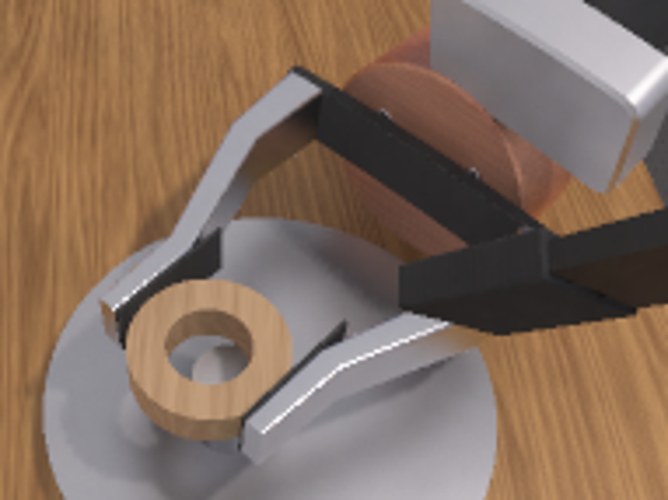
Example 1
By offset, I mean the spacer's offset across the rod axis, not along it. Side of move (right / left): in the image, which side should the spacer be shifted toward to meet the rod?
Right
